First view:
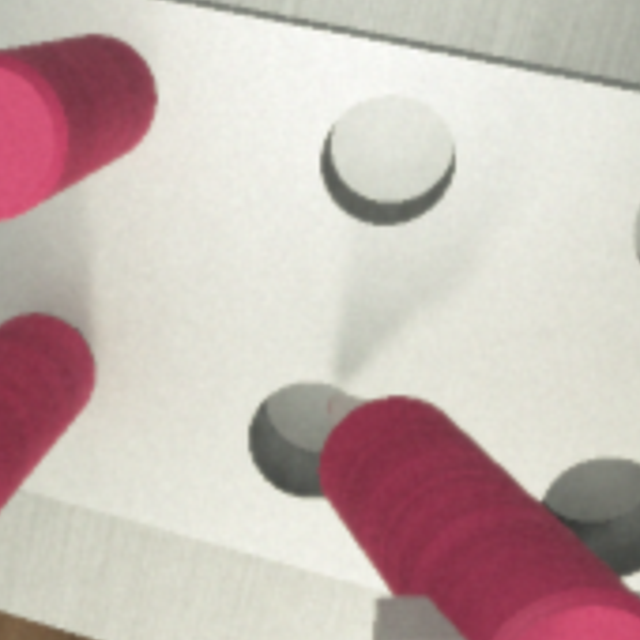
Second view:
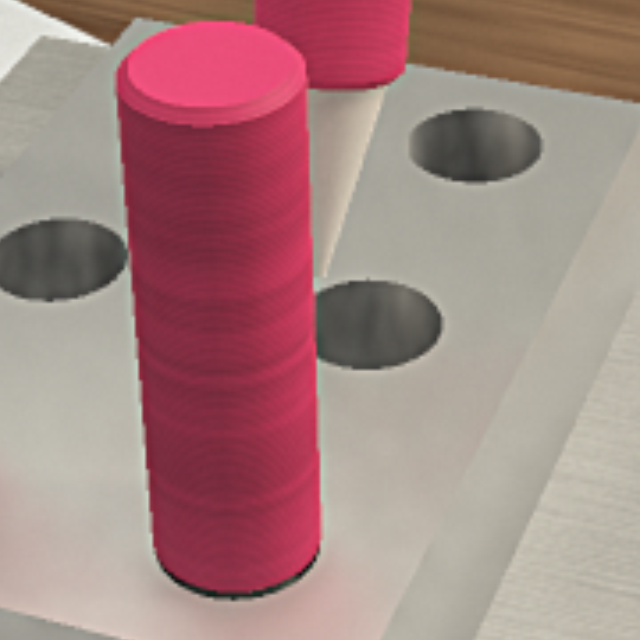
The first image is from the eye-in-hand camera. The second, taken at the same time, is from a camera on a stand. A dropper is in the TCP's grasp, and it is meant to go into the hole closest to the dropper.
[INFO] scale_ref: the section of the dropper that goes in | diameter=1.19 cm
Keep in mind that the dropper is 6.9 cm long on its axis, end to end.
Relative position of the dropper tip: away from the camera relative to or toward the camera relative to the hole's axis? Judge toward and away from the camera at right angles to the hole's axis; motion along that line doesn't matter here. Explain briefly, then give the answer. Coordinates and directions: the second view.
The second view: tip at (314, 273), hole at (368, 323)
The first view: tip at (338, 402), hole at (310, 440)
Let g be the gap along the axis, d the offset away from the second view's camera, and s the offset to the right in the second view
s ≈ -5.1 mm
In the second view it looks 5.0 mm out along the axis: 0.8 g + 0.6 d + 0.01 s = 5.0
In the first view it looks 1.9 mm across the axis (right is positive): 0.93 d + 0.36 s = 1.9
Solving: g = 3.3 mm, d = 4.0 mm
=> away

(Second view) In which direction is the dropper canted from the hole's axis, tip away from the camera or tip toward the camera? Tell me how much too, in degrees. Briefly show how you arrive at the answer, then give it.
If it were straight, the dropper would be seen about 54° from end-on
It's seen about 71° from end-on
Its tail end leans 71 - 54 = 17° away from the camera, so its tip points toward the camera
=> toward, 17°

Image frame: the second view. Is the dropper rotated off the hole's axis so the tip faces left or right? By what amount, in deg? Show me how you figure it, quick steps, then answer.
Tip at (314, 273)
20 mm back along its center line: (327, 76)
If it were straight, that would be at (308, 101)
The difference has a component of 19.1 px right
At about 10.52 px/mm, that's 19.1 / 10.52 = 1.8 mm
Its tail end leans asin(1.8 / 20) = 5° that way, so its tip points left
=> left, 5°
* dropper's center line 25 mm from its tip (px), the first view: (402, 477)
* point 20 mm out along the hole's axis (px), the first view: (295, 492)
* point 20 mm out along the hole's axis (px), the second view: (364, 152)
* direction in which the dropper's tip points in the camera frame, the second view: [-0.05, 0.96, 0.29]
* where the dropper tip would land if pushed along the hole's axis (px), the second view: (315, 300)
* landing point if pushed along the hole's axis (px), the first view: (340, 395)

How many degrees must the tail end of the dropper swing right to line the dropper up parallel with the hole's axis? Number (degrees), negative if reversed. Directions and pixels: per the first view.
-18
